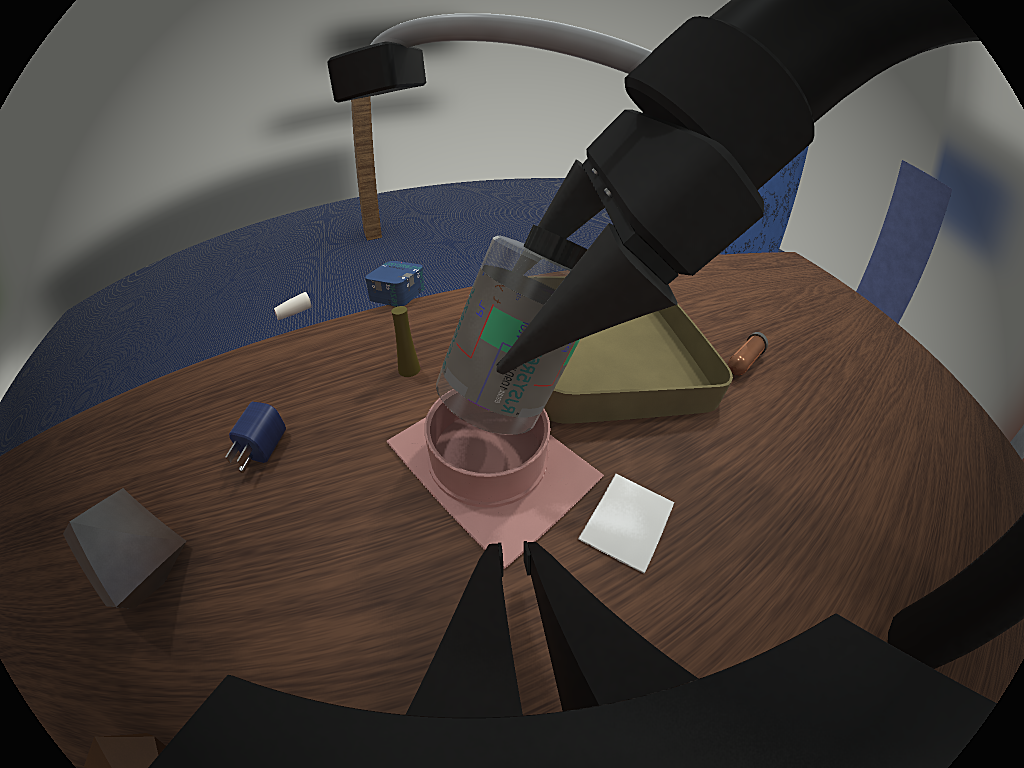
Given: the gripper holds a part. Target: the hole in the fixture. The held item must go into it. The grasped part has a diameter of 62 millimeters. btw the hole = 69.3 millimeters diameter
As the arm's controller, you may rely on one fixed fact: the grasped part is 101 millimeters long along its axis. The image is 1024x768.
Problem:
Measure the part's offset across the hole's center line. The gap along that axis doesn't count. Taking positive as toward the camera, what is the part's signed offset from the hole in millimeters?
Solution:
-4.1 mm
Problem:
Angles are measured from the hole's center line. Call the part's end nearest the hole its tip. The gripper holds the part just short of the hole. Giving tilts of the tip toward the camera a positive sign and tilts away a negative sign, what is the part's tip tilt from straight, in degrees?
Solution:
+14.5°
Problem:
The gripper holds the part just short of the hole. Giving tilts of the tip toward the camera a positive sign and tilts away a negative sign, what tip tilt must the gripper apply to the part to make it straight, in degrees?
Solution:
-14.5°
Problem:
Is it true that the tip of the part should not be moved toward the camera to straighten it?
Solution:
Yes
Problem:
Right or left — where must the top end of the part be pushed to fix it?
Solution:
It must be pushed to the left.
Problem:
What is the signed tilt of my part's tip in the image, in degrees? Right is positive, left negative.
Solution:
-21.6°
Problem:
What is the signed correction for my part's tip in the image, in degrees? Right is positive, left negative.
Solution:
21.6°
